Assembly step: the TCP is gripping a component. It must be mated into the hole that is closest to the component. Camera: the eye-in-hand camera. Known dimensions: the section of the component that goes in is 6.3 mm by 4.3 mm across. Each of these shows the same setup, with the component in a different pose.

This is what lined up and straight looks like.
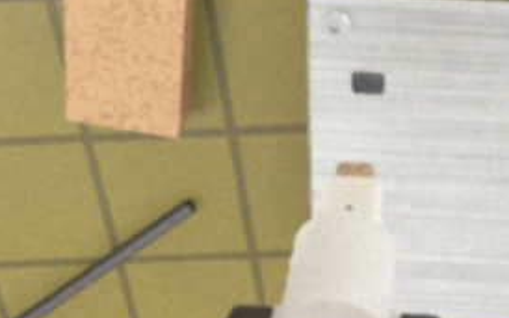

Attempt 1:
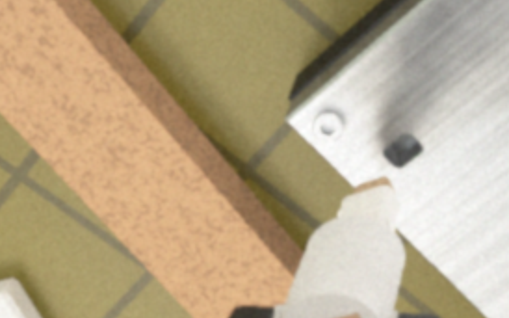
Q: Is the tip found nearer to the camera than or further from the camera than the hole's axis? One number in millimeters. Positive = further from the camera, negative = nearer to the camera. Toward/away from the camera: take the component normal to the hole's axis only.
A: 4
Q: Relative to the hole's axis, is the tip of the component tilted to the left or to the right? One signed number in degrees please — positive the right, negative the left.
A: 3
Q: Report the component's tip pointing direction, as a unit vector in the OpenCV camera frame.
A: [0.11, -0.51, 0.86]
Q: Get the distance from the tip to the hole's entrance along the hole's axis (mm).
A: 8 mm

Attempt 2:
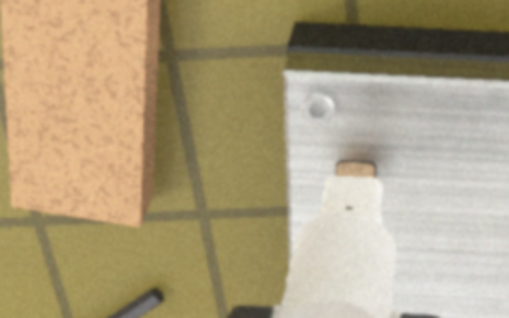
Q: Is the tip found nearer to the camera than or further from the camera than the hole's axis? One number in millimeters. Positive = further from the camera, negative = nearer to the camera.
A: 0
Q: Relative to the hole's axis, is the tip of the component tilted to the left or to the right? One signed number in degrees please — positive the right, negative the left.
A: 0
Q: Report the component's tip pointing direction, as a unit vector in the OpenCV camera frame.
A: [0.03, -0.58, 0.82]
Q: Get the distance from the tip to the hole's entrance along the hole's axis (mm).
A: 0 mm

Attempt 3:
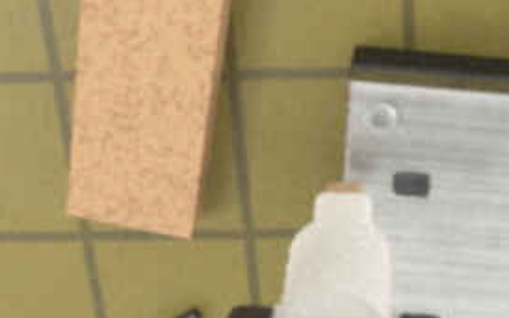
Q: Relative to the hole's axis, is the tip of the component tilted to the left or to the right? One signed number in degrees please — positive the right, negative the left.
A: -2
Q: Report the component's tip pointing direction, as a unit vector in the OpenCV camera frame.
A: [-0.02, -0.49, 0.87]
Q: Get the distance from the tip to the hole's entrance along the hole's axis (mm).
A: 6 mm

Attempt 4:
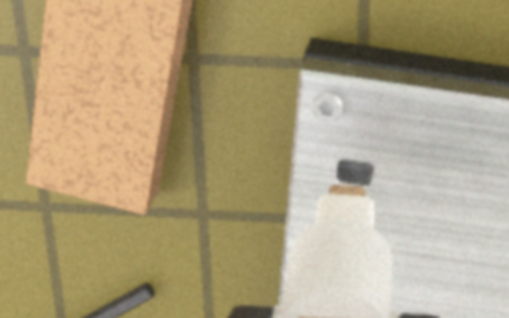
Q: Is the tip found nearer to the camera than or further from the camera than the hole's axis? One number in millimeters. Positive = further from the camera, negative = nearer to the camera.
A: -2
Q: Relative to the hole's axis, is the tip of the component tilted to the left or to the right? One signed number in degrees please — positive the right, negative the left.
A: -3
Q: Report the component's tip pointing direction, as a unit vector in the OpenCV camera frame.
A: [-0.01, -0.48, 0.88]
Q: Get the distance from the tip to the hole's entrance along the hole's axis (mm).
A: 14 mm

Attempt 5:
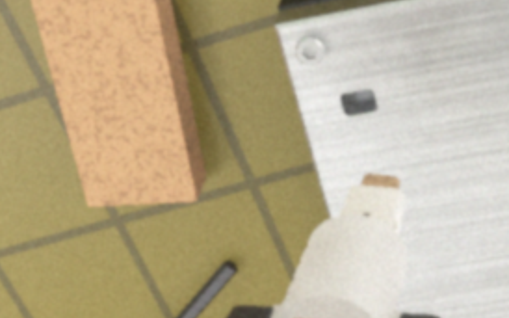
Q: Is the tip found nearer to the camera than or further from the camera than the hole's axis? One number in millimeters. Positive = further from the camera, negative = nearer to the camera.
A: 2
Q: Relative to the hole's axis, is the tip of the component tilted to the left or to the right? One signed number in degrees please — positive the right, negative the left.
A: 6
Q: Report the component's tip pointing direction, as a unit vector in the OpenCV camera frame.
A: [0.13, -0.53, 0.84]
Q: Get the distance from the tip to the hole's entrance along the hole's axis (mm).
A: 27 mm

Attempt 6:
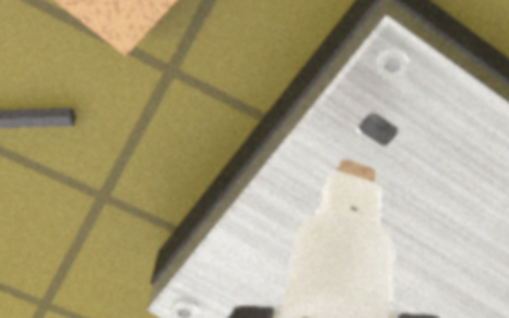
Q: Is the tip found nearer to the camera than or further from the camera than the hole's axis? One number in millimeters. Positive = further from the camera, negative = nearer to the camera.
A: 1
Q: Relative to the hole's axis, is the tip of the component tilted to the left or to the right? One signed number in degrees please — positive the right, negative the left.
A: 4
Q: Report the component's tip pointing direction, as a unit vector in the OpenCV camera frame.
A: [0.03, -0.58, 0.81]
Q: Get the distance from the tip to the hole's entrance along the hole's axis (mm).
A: 11 mm

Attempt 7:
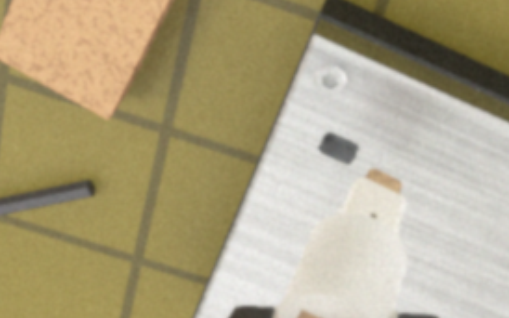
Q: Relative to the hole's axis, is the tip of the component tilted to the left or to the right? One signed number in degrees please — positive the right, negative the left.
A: 4
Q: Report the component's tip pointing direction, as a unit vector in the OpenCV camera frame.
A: [0.14, -0.53, 0.83]
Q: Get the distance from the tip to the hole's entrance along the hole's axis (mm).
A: 11 mm
